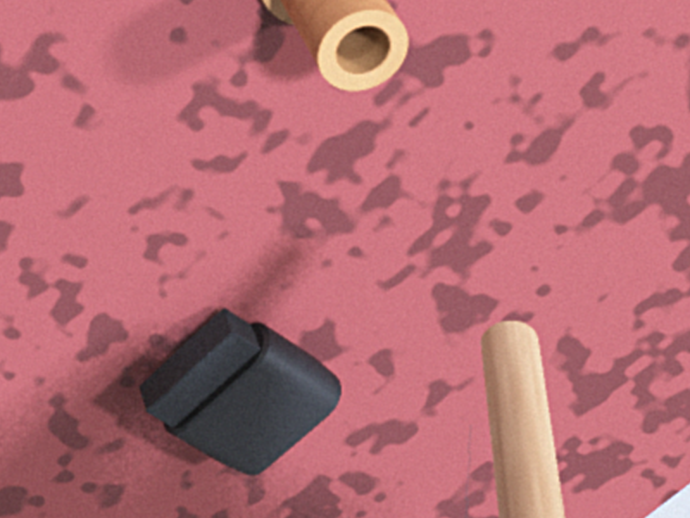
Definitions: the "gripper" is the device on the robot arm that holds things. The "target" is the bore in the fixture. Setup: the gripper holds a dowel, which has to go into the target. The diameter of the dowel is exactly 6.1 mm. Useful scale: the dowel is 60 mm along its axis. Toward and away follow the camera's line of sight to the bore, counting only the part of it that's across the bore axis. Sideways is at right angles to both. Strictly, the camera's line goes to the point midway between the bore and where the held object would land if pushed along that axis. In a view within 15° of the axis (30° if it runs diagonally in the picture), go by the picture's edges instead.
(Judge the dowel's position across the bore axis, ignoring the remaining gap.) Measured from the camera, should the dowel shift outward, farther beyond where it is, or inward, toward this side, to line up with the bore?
Inward
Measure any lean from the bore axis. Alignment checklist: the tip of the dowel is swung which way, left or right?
right
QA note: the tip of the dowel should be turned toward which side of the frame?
Left
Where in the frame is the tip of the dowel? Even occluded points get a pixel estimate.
(508, 338)
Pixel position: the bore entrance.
(363, 51)
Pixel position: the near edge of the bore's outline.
(351, 31)
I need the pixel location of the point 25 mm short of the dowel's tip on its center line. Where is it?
(529, 498)
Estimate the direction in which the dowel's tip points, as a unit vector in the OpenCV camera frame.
[0.18, -0.58, 0.79]
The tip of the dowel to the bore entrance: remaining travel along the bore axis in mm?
40.2 mm
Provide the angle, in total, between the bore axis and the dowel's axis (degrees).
16.8 deg
